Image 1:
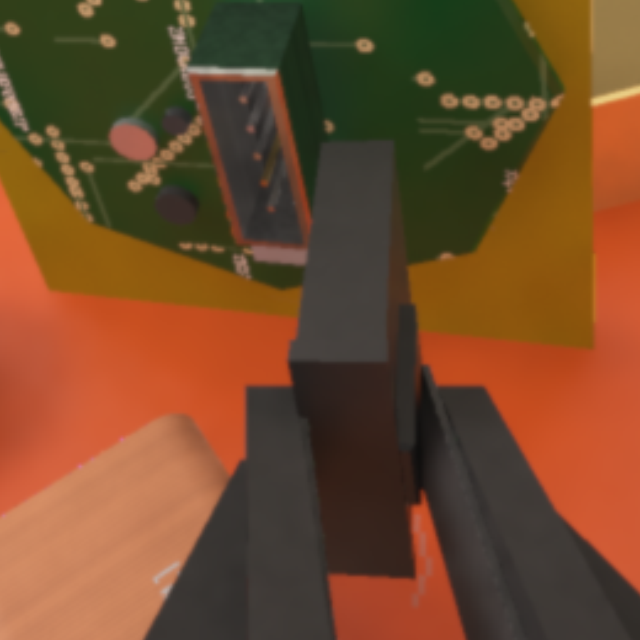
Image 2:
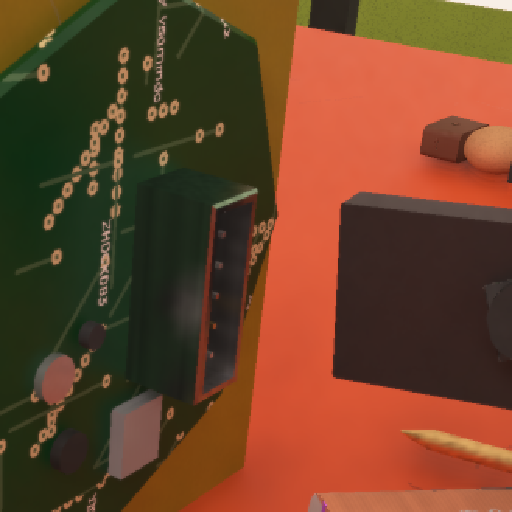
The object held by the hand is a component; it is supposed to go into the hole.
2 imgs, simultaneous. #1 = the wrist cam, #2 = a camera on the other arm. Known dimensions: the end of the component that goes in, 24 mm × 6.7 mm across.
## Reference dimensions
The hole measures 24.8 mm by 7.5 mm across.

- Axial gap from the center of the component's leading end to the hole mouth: 9 mm
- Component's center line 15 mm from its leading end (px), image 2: (454, 302)
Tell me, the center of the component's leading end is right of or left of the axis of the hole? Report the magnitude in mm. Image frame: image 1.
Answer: Right, 13 mm
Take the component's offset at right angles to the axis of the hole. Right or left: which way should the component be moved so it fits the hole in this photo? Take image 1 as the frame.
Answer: left
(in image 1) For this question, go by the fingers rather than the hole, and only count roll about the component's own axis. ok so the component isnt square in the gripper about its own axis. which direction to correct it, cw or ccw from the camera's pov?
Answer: cw
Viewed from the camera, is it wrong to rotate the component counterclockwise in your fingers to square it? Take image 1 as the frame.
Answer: Yes
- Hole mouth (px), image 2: (227, 299)
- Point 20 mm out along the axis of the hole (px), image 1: (202, 315)
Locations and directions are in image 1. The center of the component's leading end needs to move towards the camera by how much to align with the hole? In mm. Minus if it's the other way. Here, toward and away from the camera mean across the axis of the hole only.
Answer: -5
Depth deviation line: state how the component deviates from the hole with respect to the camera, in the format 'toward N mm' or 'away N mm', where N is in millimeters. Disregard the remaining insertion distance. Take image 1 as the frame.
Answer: toward 5 mm
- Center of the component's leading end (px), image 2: (344, 285)
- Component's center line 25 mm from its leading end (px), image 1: (356, 456)
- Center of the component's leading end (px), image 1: (370, 236)
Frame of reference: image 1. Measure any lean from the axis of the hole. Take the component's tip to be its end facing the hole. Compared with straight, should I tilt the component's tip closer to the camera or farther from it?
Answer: Closer to the camera.
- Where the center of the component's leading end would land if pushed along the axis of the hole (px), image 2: (286, 267)
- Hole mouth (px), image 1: (254, 166)
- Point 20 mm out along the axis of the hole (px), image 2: (364, 346)
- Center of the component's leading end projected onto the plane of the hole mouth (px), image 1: (384, 170)
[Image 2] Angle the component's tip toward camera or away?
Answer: away
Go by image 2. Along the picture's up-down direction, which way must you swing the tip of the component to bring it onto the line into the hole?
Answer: Upward
